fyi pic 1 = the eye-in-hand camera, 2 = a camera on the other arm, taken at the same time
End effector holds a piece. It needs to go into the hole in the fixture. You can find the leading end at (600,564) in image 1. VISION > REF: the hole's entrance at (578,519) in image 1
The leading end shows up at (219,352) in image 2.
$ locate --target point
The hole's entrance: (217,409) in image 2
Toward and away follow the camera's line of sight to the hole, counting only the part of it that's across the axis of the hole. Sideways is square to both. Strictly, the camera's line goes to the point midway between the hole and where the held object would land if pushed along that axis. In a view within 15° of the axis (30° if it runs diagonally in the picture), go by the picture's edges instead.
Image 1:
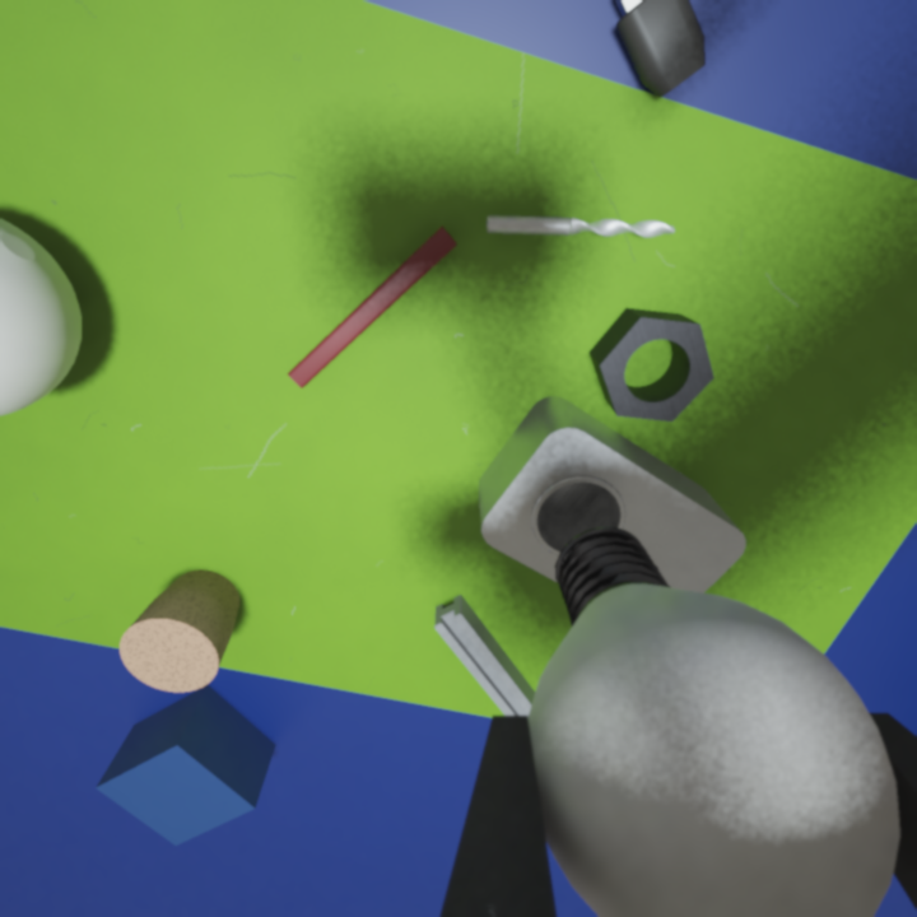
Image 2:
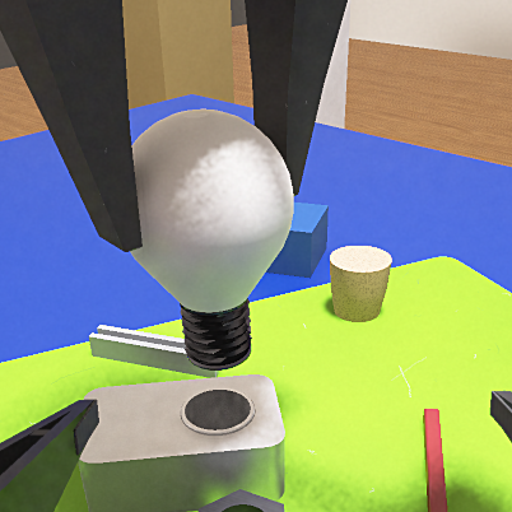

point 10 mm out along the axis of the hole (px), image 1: (585,536)
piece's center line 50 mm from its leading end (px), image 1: (669,713)
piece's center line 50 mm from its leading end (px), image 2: (207,232)
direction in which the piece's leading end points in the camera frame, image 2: [0.05, 0.80, 0.59]
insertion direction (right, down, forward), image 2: [0.02, 0.82, 0.57]
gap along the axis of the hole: 29.3 mm
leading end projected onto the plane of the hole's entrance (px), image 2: (222,412)
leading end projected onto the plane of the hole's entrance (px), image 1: (579,510)
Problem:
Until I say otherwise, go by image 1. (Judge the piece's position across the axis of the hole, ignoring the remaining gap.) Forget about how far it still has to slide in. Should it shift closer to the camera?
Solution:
No
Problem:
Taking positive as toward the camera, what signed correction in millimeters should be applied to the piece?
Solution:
-3.1 mm
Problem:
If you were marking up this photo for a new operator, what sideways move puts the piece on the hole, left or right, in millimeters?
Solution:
Left, 1.1 mm
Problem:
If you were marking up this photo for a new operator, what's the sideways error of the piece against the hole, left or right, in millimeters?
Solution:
Right, 1.1 mm
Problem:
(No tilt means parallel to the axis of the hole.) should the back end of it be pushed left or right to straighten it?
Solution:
left
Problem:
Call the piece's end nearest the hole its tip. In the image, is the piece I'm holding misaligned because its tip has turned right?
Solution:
No
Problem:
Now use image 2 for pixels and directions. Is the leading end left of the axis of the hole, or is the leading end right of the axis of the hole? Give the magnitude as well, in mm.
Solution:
right, 2.0 mm
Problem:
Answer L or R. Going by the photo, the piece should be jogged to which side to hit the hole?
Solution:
L
